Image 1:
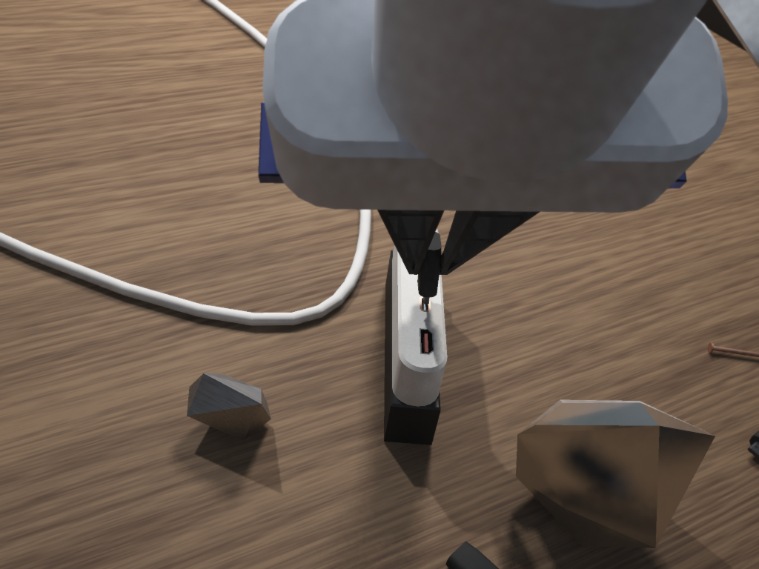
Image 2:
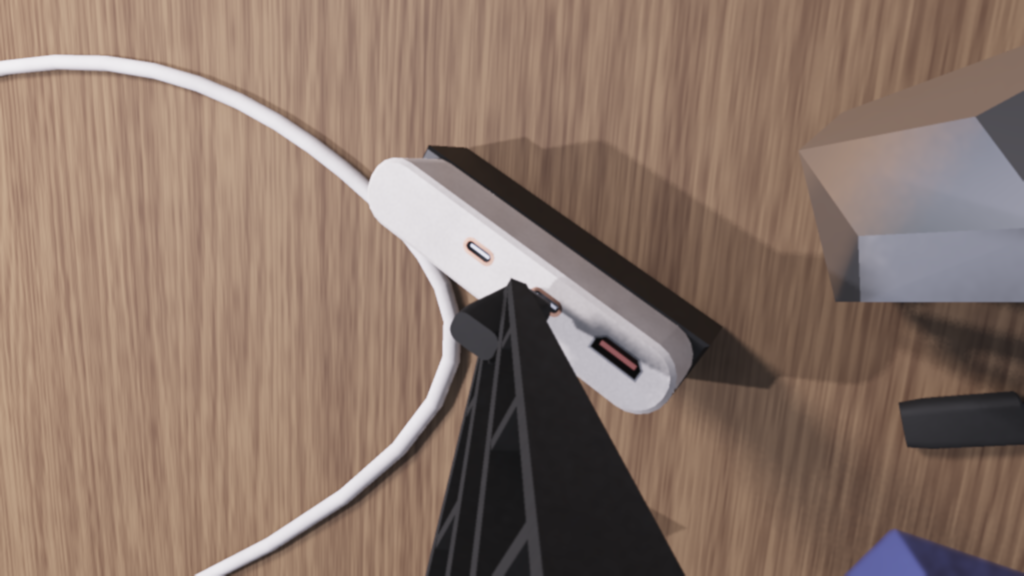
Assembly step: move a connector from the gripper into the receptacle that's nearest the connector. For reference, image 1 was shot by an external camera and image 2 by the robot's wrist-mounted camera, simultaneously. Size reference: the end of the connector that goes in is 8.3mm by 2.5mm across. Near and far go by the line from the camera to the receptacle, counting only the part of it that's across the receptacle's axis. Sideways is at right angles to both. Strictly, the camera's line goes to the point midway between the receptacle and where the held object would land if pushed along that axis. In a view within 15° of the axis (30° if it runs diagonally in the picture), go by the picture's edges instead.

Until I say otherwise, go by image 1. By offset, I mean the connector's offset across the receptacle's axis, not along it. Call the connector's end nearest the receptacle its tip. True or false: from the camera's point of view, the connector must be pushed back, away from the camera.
False

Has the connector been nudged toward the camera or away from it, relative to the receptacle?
Away from it

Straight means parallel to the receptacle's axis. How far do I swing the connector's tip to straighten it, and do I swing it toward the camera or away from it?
1.5°, toward the camera

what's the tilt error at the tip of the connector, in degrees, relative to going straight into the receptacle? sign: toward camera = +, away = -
-1.5°

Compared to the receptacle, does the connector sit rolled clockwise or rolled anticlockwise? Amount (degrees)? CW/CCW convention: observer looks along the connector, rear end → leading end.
2.3° anticlockwise

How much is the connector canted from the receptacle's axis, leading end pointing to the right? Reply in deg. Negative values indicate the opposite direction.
4.2

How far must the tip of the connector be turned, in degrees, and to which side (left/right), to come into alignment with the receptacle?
4.2 degrees, left
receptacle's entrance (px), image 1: [425, 303]
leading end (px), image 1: [425, 298]
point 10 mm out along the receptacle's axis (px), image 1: [428, 287]
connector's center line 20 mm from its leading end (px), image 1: [429, 266]
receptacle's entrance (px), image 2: [545, 301]
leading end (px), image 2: [538, 298]
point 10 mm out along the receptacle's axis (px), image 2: [530, 308]
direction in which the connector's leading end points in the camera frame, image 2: [0.46, -0.23, 0.86]
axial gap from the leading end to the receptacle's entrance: 1.5 mm
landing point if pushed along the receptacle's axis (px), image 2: [540, 297]
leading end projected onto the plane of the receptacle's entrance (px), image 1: [425, 301]

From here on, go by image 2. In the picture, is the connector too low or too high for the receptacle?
It's too high in the picture.

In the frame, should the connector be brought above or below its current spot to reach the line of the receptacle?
Below

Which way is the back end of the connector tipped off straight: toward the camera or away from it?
The back end is tipped away from the camera.

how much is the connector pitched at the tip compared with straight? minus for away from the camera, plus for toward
+3.4°
